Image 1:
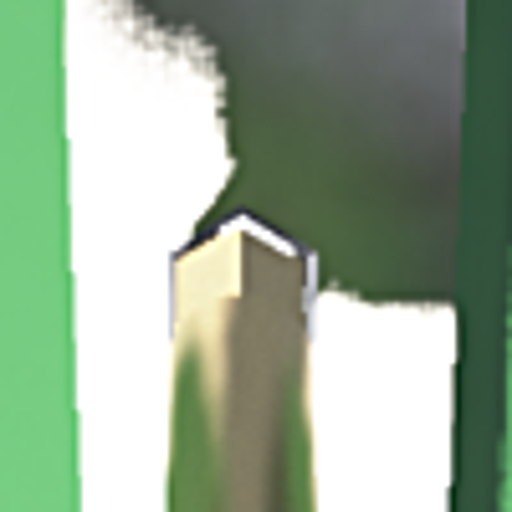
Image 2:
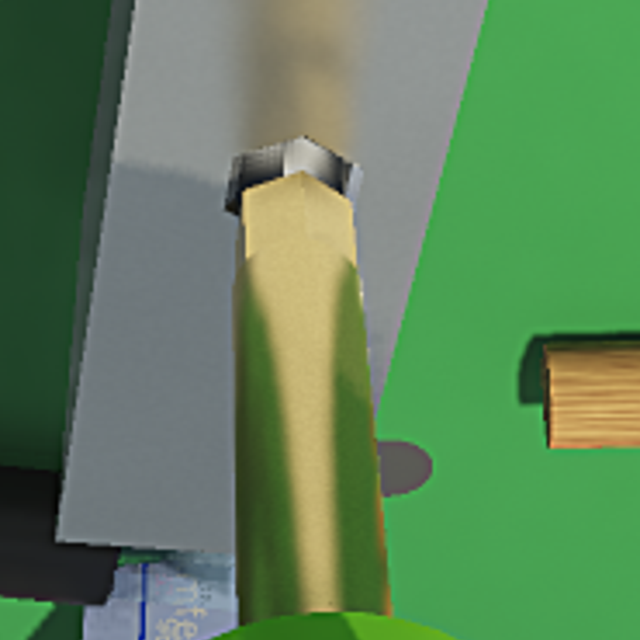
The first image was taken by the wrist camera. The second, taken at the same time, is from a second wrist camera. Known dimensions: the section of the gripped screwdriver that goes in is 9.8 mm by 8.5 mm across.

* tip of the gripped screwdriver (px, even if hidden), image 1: [240, 293]
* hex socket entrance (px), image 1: [242, 300]
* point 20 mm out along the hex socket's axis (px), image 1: [240, 380]
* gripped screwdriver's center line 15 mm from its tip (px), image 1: [241, 407]
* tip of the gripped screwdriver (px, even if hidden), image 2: [293, 218]
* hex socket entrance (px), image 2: [293, 189]
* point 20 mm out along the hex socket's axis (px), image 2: [294, 389]
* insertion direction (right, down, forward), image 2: [-0.03, -0.64, 0.77]
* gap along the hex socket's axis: 2 mm
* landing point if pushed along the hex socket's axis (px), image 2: [292, 198]
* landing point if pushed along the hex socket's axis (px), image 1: [240, 285]
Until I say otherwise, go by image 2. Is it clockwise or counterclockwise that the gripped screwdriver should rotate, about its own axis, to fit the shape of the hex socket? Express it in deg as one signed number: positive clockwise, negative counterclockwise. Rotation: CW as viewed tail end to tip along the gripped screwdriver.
0
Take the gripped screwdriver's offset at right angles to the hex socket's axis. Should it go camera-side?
Yes.
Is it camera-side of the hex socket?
No.
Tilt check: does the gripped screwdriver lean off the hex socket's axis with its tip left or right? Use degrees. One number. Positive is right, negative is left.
-2
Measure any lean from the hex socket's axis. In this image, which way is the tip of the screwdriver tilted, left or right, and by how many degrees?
Left, 2 degrees
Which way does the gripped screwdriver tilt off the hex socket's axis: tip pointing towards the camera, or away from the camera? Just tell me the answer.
away
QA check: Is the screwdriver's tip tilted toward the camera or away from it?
The tip is tilted 13° away from the camera.
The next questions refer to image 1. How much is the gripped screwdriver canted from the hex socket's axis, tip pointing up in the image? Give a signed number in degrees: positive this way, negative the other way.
13
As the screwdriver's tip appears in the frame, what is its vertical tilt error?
Tip tilted up
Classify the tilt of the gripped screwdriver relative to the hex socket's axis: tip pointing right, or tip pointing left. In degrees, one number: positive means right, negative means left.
-1
